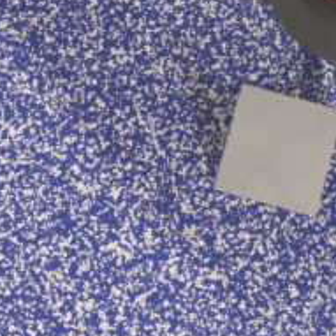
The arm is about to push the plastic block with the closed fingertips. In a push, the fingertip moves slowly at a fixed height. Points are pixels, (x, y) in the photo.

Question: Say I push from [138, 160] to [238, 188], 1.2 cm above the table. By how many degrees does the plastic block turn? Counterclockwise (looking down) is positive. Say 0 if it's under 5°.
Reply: 35
